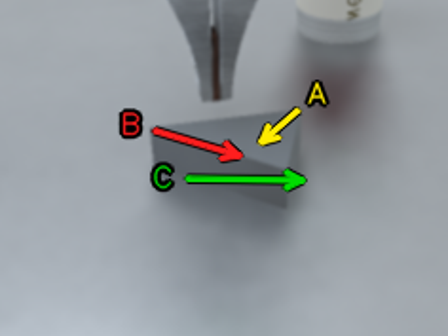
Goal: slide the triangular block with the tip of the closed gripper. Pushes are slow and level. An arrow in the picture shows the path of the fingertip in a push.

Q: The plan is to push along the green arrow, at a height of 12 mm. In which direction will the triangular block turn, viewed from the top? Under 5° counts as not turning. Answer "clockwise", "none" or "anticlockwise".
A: anticlockwise
